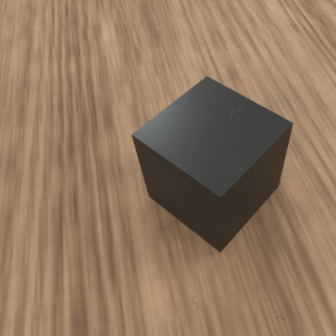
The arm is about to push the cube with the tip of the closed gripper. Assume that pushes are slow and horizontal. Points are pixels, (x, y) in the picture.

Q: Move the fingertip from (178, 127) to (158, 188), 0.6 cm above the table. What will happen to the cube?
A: It slides, and turns counterclockwise by about 20° (seen from above).
